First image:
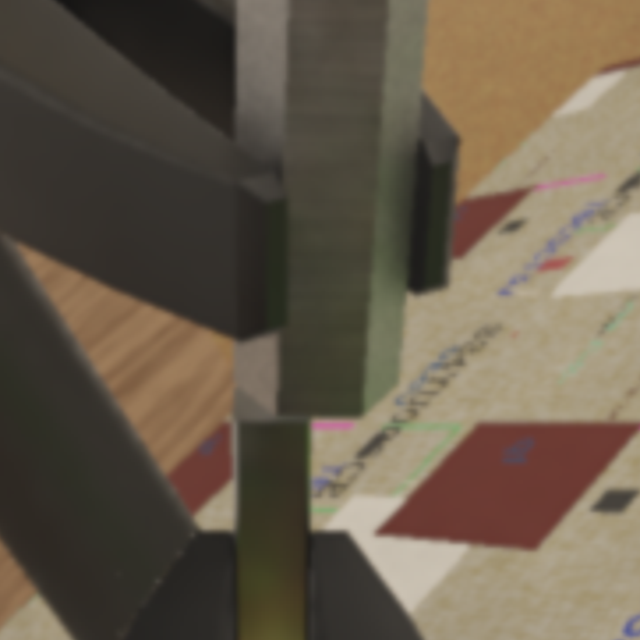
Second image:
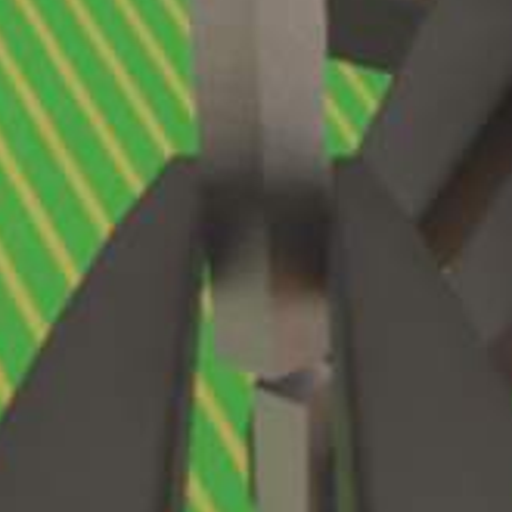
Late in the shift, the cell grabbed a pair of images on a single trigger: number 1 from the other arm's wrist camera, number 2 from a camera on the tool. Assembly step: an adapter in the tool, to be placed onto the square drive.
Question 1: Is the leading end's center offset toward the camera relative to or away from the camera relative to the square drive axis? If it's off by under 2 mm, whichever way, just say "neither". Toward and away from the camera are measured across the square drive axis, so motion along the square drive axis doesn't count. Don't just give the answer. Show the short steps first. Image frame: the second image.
The second image: leading end at [271, 337], square drive at [293, 376]
The first image: leading end at [316, 386], square drive at [272, 403]
Let g be the gap along the axis, d the offset away from the second image's camera, and s the offset to the right in the second image
s ≈ -2.2 mm
In the second image it looks 3.8 mm out along the axis: 0.71 g + 0.7 d + 0.01 s = 3.8
In the first image it looks 1.3 mm out along the axis: 0.89 g - 0.4 d - 0.22 s = 1.3
Solving: g = 2.3 mm, d = 3.1 mm
Answer: away
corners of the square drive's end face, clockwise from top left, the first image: [233, 385], [310, 385], [312, 421], [231, 421]
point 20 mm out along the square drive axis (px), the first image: [272, 158]
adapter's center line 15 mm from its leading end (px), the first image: [324, 202]
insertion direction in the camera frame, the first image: [0.00, 0.87, 0.50]
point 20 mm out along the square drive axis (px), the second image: [292, 216]
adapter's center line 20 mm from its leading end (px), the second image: [263, 174]
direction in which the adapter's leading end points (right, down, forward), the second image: [0.04, 0.85, 0.53]
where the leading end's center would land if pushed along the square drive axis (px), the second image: [271, 354]
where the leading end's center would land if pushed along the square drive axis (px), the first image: [315, 412]
